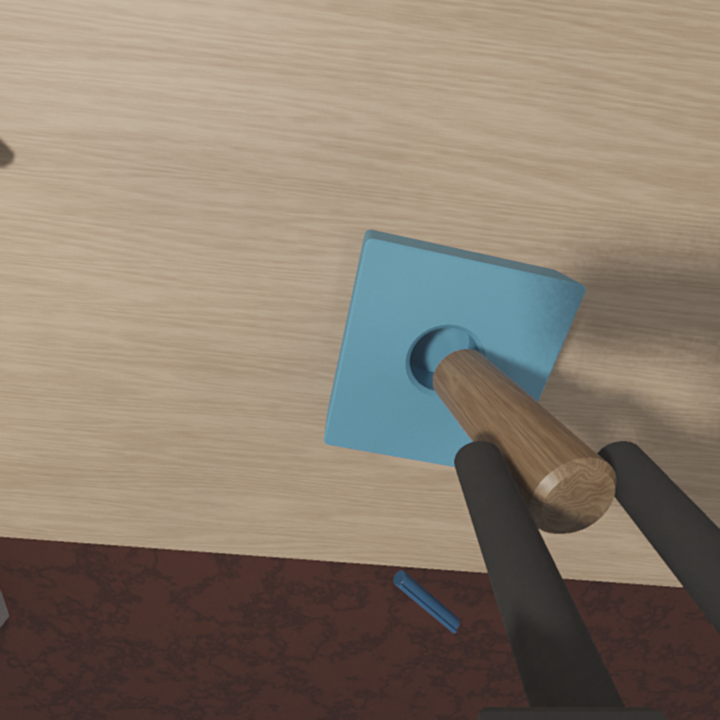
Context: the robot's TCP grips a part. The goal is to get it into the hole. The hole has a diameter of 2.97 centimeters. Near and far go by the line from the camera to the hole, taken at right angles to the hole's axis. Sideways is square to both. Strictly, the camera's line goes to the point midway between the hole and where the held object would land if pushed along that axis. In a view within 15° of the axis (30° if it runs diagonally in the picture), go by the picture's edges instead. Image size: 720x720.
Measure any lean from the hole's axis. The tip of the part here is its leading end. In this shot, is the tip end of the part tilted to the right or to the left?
It's tilted to the left.
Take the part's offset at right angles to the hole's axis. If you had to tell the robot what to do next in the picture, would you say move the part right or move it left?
I'd say move it left.
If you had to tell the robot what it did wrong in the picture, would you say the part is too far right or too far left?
I'd say it's too far right.
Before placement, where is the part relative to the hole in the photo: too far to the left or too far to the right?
It's too far to the right.
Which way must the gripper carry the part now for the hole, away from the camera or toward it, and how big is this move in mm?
Toward the camera, 2.7 mm.
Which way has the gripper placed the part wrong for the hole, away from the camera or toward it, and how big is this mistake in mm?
Away from the camera, 2.7 mm.
